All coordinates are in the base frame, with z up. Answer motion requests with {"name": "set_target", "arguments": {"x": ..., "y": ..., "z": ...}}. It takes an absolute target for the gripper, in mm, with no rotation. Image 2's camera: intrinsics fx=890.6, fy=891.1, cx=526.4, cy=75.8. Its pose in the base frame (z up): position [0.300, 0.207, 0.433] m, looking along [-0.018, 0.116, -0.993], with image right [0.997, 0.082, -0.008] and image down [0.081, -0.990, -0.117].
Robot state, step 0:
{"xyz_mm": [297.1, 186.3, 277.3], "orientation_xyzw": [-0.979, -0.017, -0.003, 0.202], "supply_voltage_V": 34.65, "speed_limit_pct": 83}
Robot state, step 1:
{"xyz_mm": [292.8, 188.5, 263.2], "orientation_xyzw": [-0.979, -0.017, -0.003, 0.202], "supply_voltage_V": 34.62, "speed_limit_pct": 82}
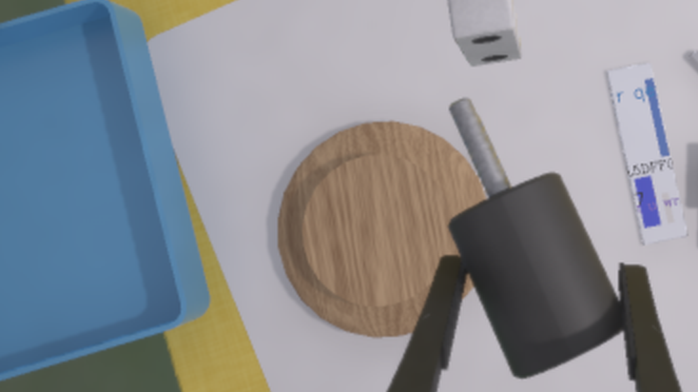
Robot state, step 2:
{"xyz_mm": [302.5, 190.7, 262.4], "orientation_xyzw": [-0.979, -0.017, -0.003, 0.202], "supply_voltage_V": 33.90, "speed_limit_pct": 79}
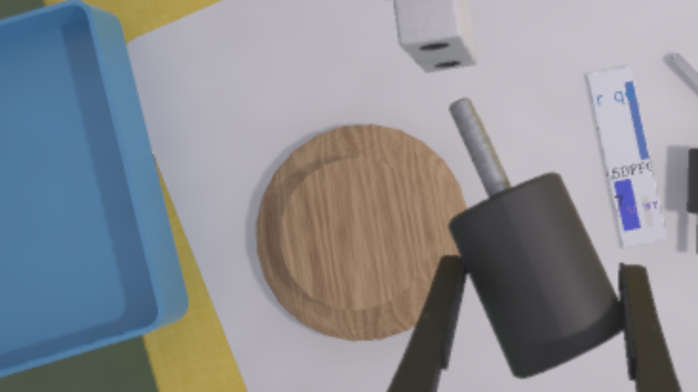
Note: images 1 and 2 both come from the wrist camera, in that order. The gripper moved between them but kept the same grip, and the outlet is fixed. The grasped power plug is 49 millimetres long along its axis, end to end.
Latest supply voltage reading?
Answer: 33.90 V
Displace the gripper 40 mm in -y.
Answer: {"name": "set_target", "arguments": {"x": 302.5, "y": 150.7, "z": 262.4}}
